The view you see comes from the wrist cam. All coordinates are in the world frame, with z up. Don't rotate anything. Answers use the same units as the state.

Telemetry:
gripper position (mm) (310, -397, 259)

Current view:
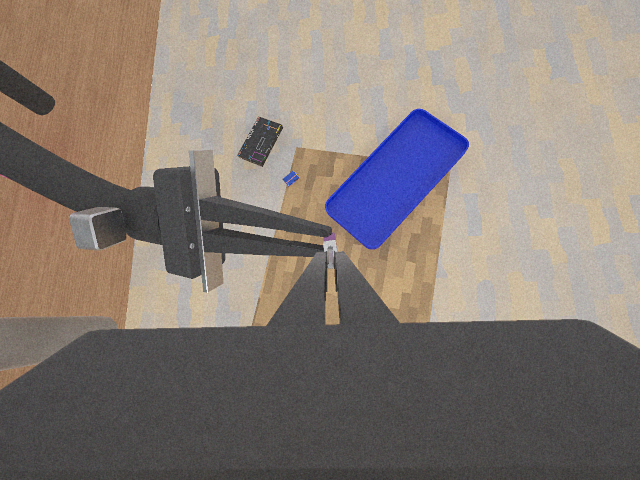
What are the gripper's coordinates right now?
(310, -397, 259)
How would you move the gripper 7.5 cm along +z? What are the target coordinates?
(310, -397, 334)
